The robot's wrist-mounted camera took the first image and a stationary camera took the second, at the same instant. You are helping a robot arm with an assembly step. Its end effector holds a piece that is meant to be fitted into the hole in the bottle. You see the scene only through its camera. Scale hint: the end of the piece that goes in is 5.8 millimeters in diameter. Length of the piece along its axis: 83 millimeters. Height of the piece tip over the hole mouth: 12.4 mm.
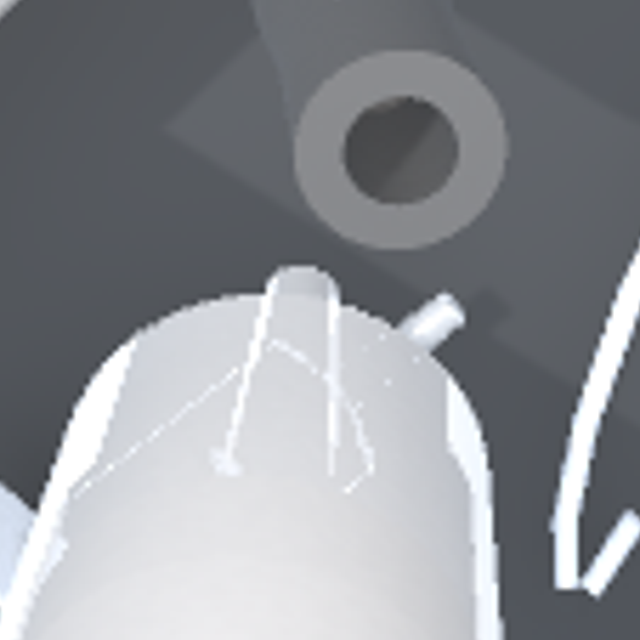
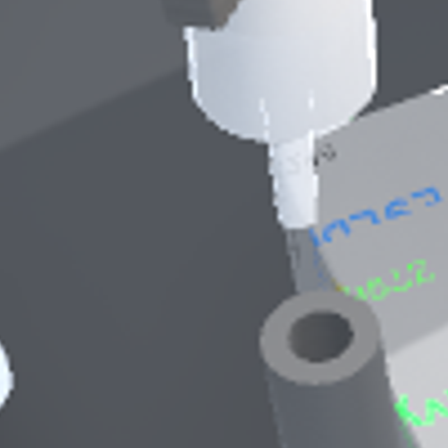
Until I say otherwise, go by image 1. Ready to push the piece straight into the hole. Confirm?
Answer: Not yet. Swing the piece's tail end 6.6 degrees right, pivoting on its tip. Shift the piece 8 mm right and 3 mm closer to the camera. Then push it straight in.
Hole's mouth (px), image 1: [401, 151]
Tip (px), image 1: [301, 299]
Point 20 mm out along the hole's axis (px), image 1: [439, 273]
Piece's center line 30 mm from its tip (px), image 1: [264, 572]
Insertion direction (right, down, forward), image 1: [-0.12, -0.34, 0.93]
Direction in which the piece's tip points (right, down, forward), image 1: [-0.01, -0.33, 0.94]
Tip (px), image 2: [297, 215]
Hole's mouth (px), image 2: [320, 336]
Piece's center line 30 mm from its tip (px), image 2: [280, 31]
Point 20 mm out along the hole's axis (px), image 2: [300, 232]
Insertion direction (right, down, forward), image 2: [0.05, 0.64, 0.77]
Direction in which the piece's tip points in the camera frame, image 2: [0.00, 0.72, 0.69]
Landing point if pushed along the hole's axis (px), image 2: [309, 280]
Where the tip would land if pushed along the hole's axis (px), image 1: [290, 221]
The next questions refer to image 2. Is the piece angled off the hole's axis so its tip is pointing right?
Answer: No
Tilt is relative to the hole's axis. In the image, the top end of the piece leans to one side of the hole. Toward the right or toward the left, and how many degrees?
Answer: Toward the right, 3.9°
